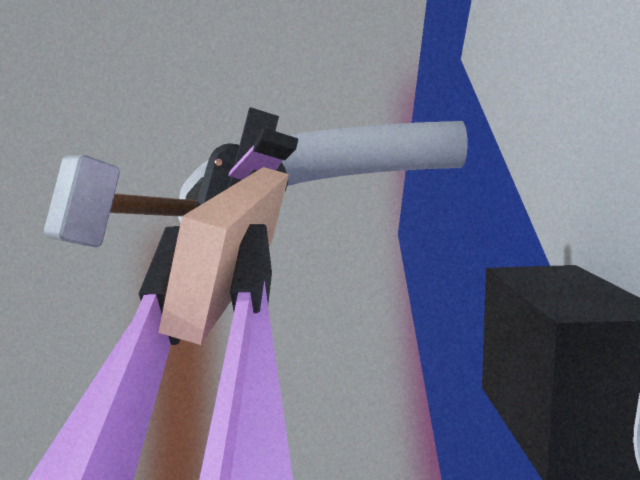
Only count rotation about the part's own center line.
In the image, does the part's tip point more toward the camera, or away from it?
away
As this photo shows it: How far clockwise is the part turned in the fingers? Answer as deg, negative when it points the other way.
17
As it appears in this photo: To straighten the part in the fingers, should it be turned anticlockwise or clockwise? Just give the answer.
anticlockwise
